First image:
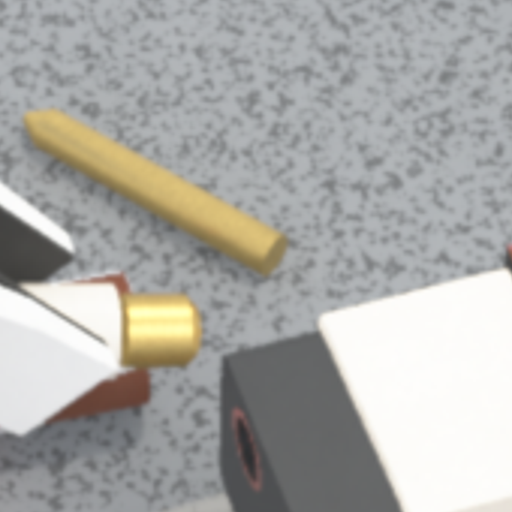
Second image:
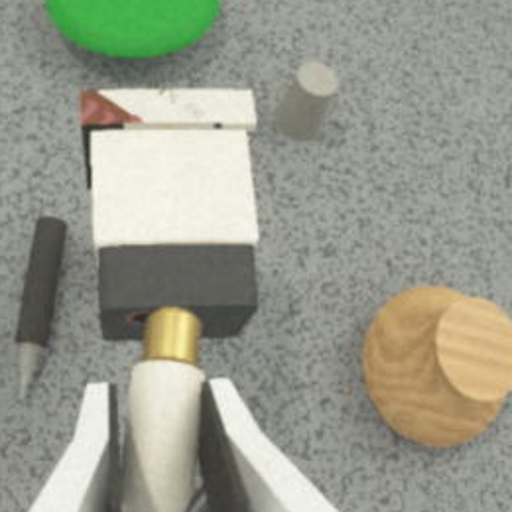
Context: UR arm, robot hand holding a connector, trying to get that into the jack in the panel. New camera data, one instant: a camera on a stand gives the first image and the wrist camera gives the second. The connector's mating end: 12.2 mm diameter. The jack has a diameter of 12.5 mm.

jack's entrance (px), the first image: [247, 449]
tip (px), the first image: [195, 330]
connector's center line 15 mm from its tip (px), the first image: [105, 331]
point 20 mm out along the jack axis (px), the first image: [141, 476]
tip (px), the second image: [174, 315]
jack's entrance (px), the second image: [152, 317]
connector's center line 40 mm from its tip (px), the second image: [155, 493]
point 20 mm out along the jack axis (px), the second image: [155, 385]
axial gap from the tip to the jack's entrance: 11 mm
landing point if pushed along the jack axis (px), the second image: [172, 270]
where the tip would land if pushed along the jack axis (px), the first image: [257, 314]

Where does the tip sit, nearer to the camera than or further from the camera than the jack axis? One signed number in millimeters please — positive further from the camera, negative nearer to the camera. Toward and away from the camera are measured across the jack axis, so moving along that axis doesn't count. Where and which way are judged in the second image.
-42

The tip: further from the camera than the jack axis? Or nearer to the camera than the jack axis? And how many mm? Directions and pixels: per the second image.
nearer, 42 mm

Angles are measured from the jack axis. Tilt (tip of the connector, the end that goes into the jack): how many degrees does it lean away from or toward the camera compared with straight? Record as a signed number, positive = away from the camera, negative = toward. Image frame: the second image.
10°

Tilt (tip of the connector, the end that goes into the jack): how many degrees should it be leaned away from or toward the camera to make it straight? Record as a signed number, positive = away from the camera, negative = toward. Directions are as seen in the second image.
-10°
